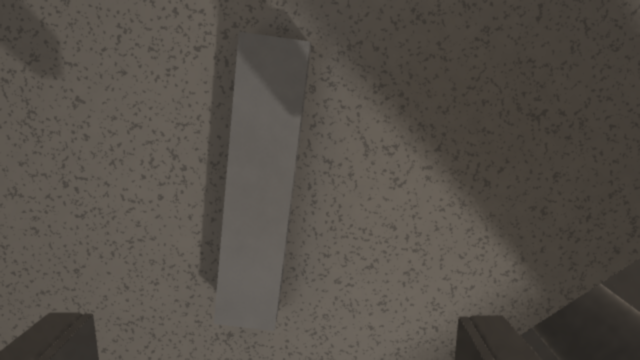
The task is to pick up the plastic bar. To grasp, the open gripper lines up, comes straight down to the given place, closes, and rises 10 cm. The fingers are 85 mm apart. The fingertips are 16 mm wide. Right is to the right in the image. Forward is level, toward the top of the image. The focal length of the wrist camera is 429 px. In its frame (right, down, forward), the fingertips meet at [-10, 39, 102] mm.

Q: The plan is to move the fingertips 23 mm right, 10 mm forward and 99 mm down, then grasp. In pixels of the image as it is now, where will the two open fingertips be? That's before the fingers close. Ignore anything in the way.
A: [255, 193] and [440, 195]

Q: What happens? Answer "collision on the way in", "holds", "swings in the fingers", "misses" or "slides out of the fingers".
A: collision on the way in
